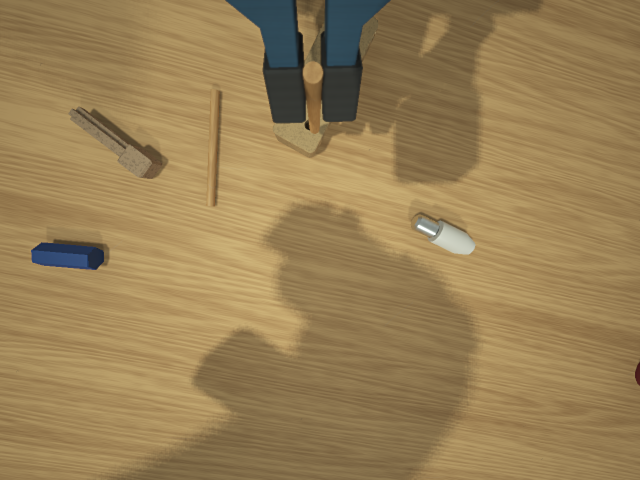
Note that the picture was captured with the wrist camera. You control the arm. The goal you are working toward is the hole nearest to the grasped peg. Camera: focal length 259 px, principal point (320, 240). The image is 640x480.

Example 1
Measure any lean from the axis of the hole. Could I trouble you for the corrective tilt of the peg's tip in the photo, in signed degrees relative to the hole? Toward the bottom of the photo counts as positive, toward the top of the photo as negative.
+4°
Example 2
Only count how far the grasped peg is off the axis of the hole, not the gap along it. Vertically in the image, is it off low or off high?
Low
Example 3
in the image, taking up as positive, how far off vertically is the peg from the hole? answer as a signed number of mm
-5 mm
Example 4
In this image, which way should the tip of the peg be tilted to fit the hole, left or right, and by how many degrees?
Left, 2 degrees
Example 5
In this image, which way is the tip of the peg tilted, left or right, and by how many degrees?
Right, 2 degrees
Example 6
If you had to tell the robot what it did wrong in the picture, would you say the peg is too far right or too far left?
I'd say it's too far right.
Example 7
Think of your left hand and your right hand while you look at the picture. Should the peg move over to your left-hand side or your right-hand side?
It should move over to the left-hand side.
